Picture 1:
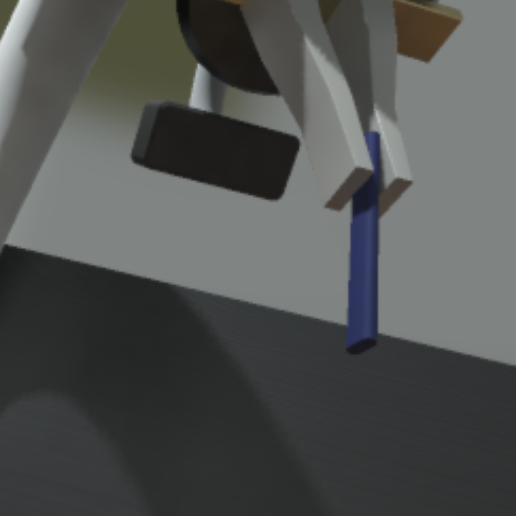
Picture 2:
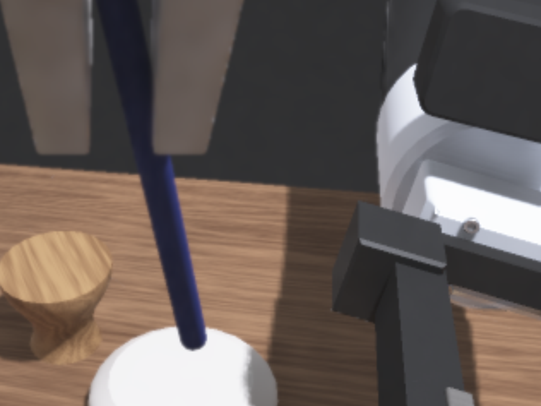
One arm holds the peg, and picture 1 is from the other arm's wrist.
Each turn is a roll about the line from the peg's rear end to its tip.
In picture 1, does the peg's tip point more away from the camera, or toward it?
Toward

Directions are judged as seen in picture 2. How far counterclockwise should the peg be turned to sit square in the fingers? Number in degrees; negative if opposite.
-9

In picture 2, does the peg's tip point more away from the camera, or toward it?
Away

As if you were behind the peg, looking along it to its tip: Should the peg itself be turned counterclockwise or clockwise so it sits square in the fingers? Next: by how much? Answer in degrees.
Clockwise, 9°
